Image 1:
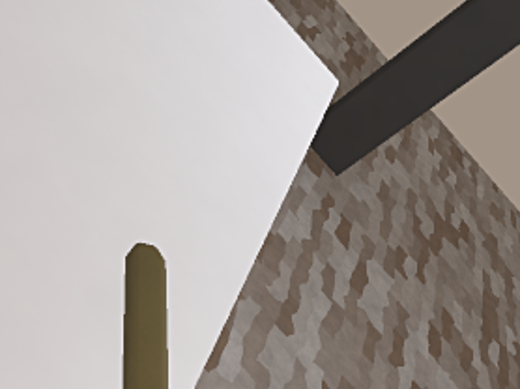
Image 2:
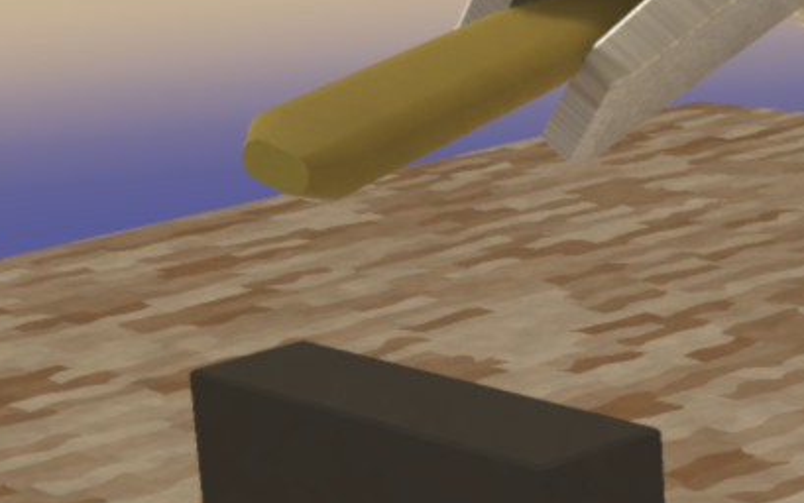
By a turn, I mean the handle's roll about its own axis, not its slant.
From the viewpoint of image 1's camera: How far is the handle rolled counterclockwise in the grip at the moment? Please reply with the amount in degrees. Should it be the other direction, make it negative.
-17.6

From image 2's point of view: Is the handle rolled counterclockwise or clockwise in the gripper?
Counterclockwise

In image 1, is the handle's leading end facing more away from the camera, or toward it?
Away

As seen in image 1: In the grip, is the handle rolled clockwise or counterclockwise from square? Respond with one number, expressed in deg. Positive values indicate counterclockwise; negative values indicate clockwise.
-17.6
